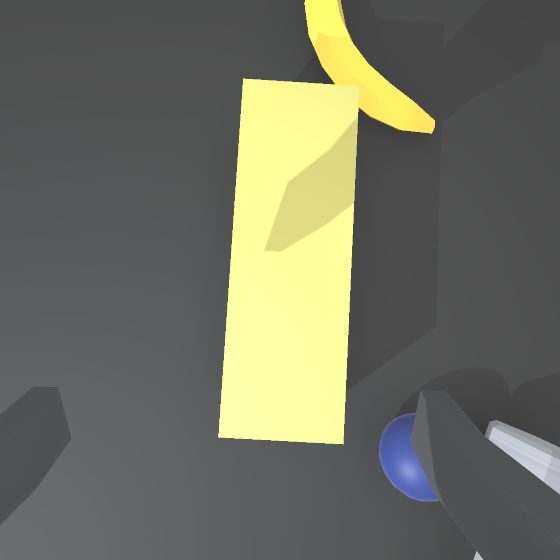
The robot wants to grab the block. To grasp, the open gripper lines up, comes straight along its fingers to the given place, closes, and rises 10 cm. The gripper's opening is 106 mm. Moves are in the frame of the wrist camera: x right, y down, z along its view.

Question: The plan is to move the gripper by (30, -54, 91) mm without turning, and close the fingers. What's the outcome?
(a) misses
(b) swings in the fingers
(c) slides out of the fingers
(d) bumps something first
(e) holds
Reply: e

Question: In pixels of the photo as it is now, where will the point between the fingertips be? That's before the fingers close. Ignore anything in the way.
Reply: (311, 256)

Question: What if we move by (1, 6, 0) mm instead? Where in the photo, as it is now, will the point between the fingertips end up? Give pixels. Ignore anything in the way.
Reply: (243, 434)

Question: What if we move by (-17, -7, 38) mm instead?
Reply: (210, 363)

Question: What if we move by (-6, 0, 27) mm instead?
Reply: (233, 388)

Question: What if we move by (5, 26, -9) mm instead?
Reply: (254, 522)
